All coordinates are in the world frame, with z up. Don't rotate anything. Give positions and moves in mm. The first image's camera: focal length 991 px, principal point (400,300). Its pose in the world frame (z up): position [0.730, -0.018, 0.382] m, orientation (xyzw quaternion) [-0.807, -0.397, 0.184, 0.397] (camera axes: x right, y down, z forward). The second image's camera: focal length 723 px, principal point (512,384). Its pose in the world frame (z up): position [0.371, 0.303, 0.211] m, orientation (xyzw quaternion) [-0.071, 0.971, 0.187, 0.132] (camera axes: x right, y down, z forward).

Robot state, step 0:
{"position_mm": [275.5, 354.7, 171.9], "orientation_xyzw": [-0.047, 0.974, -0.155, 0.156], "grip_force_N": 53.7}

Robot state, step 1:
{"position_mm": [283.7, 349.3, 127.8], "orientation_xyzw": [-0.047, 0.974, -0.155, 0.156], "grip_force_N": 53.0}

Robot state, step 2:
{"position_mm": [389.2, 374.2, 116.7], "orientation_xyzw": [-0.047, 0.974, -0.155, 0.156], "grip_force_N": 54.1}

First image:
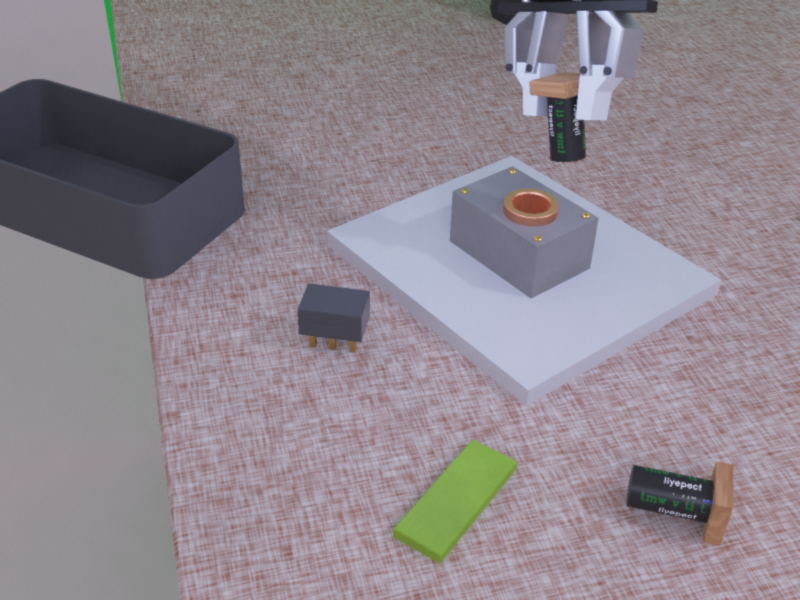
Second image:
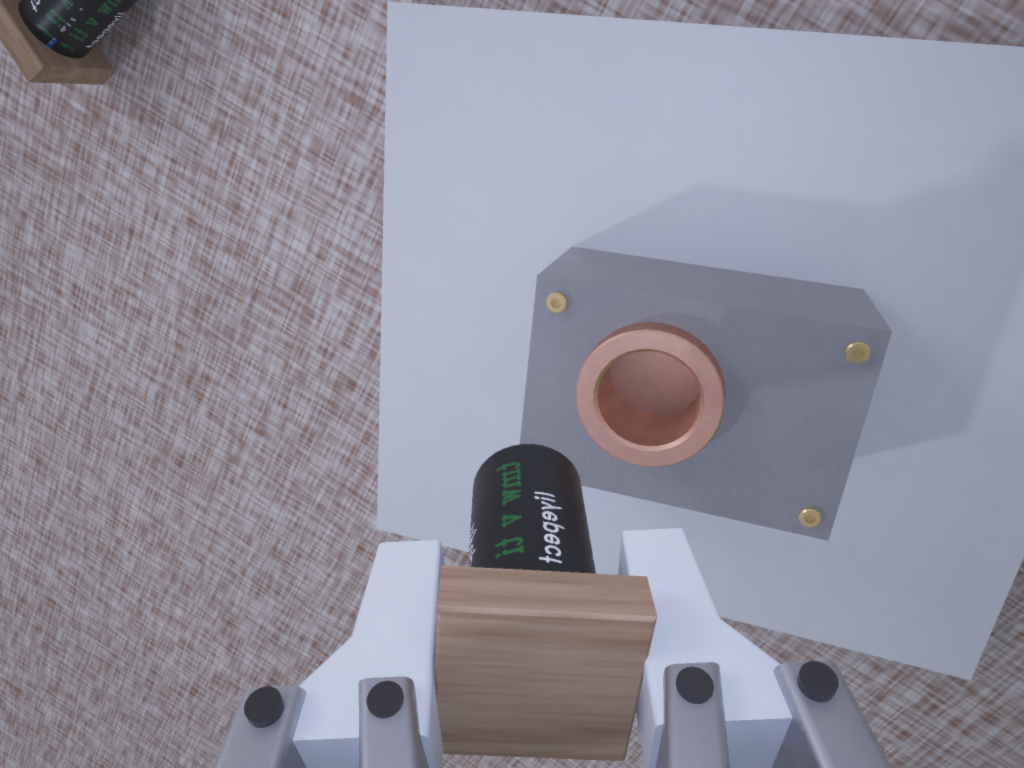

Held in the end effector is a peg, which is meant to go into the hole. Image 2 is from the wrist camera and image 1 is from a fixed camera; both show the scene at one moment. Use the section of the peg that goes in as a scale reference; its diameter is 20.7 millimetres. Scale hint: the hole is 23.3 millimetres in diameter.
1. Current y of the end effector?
374.2 mm
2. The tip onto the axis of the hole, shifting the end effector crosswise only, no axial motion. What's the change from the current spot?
[-17.6, -7.4, 0.0]
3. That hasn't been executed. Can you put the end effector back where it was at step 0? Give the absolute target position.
[275.5, 354.7, 171.9]
